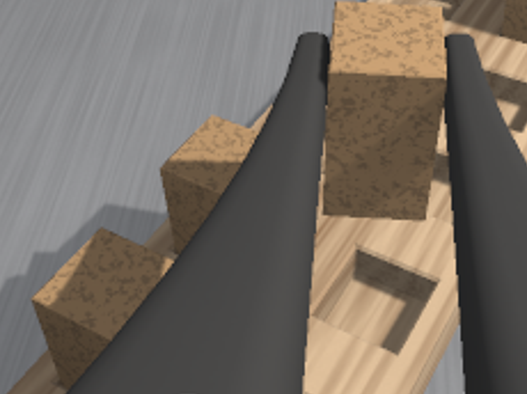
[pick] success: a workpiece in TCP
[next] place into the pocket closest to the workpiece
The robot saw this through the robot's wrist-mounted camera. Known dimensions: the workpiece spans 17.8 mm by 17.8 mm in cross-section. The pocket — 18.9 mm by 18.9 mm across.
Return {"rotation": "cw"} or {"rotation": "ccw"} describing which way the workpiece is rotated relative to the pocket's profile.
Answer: {"rotation": "ccw"}
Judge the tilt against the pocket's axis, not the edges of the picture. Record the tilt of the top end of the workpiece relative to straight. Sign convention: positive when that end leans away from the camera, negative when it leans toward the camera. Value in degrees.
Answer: -2°
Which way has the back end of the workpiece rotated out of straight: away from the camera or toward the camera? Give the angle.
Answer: Toward the camera, 2°
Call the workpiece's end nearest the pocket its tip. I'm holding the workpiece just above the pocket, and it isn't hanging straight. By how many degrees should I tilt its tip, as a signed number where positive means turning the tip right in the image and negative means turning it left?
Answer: 4°
